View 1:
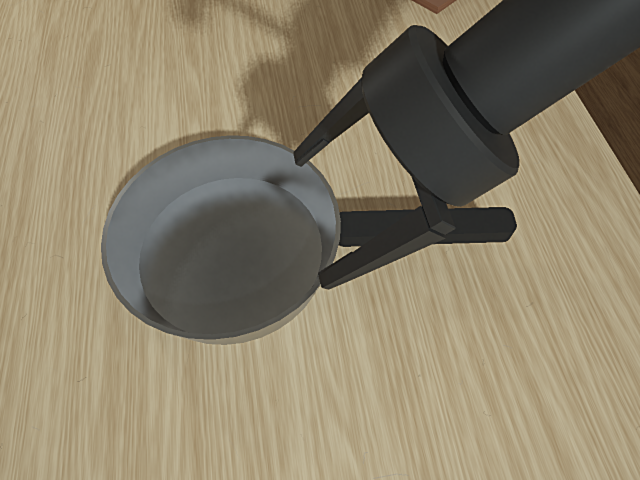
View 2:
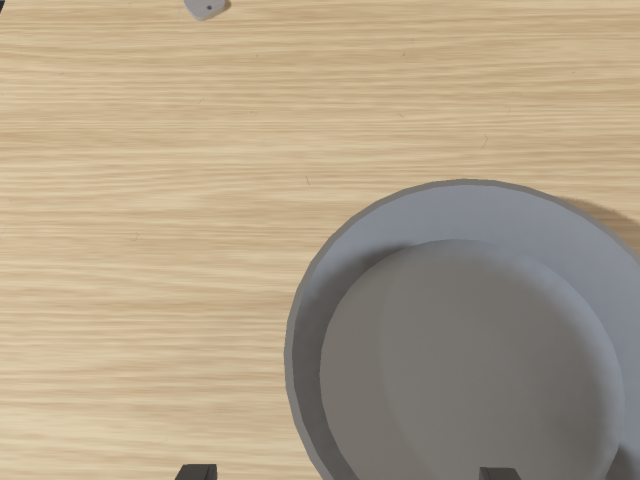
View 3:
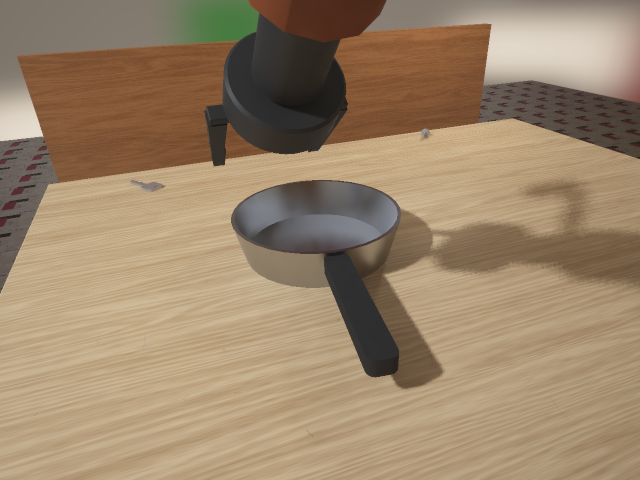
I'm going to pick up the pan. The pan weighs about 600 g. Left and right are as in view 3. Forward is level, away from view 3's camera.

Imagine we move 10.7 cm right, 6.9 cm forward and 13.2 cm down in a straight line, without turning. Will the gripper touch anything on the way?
Yes.
